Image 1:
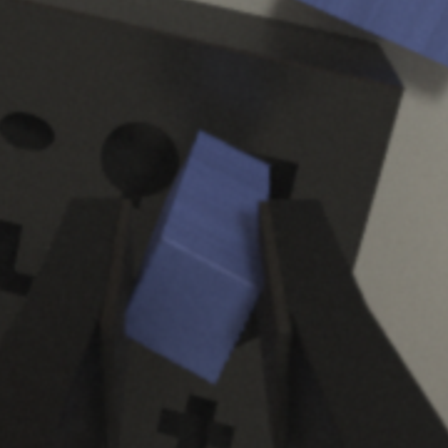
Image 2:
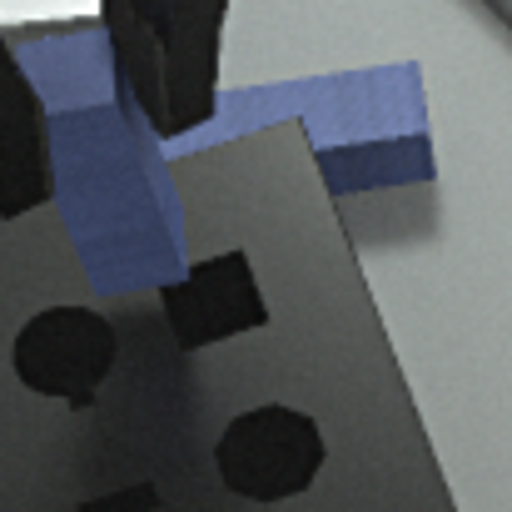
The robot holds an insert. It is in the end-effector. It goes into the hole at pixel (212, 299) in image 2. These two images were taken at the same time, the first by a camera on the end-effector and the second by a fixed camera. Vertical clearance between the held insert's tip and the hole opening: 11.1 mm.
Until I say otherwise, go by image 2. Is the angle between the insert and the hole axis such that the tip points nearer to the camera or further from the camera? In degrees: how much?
nearer, 5°
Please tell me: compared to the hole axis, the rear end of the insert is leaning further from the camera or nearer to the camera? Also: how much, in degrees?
further, 5°
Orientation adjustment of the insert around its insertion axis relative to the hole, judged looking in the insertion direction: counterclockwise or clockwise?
counterclockwise
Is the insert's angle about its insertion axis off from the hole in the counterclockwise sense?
No.
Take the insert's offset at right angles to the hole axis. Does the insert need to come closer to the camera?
Yes.
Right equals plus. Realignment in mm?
9 mm
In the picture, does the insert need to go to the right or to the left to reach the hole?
It needs to go to the right.
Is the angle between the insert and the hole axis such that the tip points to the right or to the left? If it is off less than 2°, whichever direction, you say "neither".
right
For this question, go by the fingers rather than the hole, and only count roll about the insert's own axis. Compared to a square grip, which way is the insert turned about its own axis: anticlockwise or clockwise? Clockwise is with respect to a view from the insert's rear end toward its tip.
clockwise
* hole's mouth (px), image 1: [255, 187]
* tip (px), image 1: [218, 180]
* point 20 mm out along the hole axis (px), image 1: [255, 242]
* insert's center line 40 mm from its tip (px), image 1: [192, 292]
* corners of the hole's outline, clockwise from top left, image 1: [227, 146], [299, 163], [282, 228], [212, 211]
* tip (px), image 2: [140, 252]
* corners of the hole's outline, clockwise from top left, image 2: [154, 277], [242, 247], [271, 322], [182, 353]
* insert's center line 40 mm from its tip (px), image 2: [74, 92]
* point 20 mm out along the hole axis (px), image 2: [193, 231]
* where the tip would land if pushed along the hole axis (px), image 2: [151, 290]
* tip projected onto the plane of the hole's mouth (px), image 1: [220, 154]
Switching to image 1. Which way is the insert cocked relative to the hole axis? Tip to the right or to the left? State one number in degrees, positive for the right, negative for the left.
+3
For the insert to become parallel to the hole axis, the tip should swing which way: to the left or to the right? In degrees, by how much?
left, 3°
